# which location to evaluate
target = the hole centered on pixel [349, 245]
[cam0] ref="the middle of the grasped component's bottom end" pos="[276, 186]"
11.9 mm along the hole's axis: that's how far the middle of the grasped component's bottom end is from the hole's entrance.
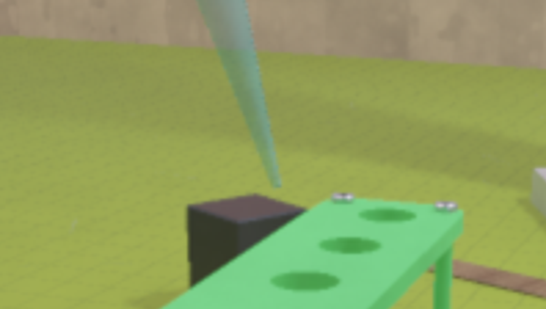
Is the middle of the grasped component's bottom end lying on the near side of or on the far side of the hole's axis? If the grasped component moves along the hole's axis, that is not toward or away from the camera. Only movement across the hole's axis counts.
far side
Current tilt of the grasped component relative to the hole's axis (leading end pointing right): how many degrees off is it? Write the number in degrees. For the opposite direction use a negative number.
16
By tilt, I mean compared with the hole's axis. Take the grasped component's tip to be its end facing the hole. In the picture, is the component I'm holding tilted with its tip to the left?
No
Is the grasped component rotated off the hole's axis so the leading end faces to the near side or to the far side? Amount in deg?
3° to the near side
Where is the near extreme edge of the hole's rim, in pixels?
[350, 253]
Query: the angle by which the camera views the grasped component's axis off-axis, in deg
82
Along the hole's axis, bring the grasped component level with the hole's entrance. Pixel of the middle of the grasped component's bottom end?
[277, 235]
